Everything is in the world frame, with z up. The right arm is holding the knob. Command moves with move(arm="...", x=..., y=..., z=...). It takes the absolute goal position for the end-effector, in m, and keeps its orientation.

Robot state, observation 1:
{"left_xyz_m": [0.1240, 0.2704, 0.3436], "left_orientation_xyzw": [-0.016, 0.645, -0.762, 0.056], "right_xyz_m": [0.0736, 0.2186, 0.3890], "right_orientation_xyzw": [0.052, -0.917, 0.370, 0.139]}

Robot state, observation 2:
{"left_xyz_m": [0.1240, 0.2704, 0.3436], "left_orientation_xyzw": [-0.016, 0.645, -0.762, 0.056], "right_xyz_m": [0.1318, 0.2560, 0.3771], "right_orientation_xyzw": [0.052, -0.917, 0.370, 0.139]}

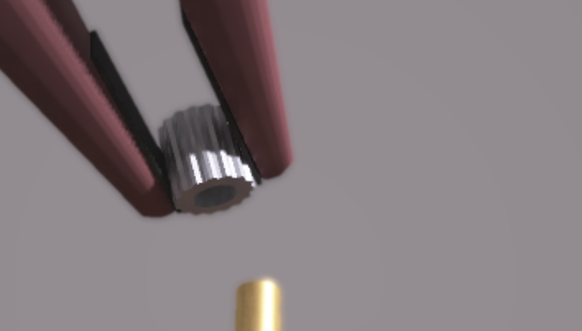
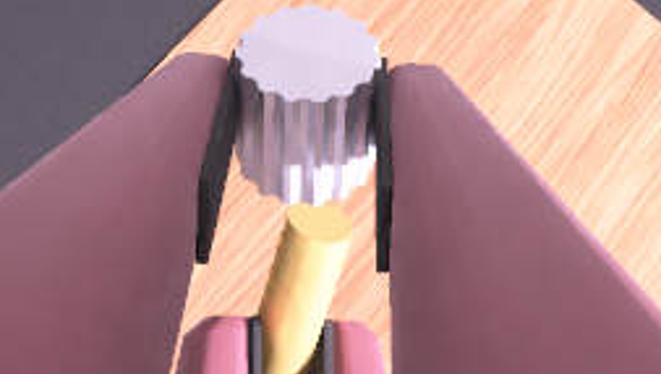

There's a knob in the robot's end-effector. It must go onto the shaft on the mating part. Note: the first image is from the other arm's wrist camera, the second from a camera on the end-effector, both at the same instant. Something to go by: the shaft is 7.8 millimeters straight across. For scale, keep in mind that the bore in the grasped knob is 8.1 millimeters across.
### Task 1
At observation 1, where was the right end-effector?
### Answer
[0.0736, 0.2186, 0.3890]
